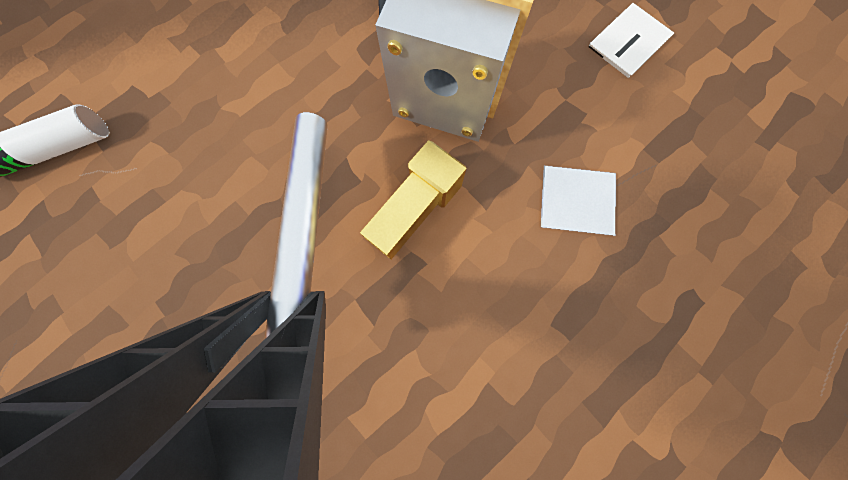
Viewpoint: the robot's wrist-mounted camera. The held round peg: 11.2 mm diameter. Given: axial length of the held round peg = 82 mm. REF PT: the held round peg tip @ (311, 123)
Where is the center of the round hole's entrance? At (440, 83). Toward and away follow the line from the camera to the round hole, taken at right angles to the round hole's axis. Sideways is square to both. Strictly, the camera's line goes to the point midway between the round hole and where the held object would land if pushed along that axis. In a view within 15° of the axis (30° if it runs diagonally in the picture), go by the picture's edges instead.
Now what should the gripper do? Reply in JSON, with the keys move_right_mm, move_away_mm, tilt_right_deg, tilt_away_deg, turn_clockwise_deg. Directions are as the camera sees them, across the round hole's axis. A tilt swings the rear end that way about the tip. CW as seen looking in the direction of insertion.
{"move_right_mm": 34.1, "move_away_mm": -28.2, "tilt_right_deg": -15, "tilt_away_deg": 14, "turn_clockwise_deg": 0}
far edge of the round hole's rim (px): (433, 92)
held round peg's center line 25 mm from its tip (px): (304, 184)
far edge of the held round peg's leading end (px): (311, 132)
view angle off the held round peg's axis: 53 degrees
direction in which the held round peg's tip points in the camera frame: [-0.01, -0.96, 0.30]
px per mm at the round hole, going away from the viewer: 2.1
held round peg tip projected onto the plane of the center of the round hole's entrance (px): (333, 75)
